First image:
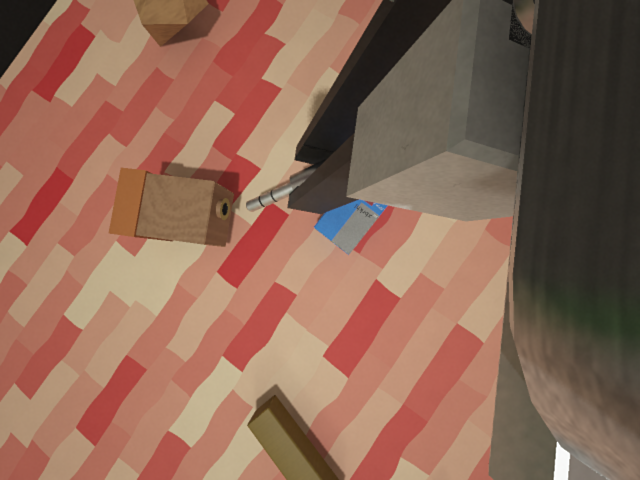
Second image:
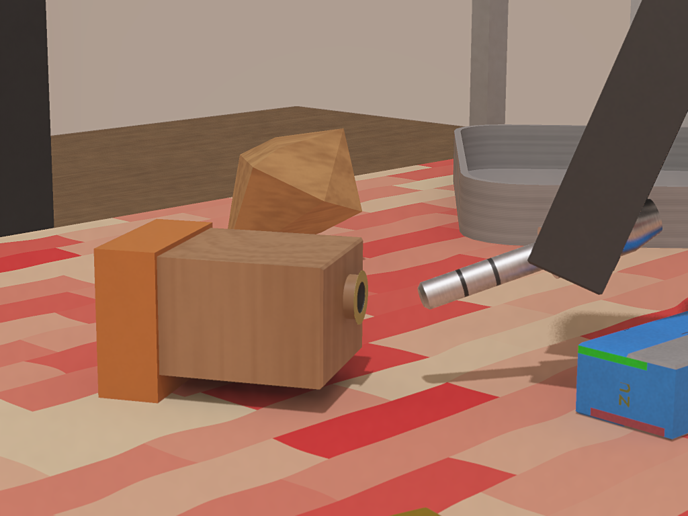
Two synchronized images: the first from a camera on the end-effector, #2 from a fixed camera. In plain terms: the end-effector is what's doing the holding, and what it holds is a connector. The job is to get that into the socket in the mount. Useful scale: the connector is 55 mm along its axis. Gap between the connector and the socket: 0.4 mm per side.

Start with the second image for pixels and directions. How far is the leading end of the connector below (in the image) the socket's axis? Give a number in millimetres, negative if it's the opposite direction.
-1

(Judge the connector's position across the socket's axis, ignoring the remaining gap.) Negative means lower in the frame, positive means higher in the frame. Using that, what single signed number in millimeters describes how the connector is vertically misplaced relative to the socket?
+1 mm

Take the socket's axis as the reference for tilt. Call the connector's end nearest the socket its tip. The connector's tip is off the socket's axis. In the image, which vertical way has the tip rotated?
Down

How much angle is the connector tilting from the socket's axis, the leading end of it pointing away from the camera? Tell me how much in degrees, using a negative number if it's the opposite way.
-20

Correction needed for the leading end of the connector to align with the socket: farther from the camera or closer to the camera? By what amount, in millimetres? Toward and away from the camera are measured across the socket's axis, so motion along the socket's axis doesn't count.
closer, 2 mm
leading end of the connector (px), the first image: [248, 207]
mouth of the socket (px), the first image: [225, 209]
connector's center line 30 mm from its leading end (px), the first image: [296, 186]
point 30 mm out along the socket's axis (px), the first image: [279, 216]
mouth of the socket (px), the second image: [360, 297]
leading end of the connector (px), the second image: [421, 297]
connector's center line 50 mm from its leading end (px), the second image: [631, 223]
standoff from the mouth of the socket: 13 mm
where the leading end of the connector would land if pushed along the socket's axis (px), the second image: [364, 293]
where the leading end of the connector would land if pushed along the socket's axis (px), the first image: [225, 204]

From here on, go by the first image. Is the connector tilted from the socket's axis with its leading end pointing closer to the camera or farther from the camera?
farther

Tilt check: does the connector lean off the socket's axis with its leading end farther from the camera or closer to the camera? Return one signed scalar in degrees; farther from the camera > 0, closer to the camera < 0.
+16
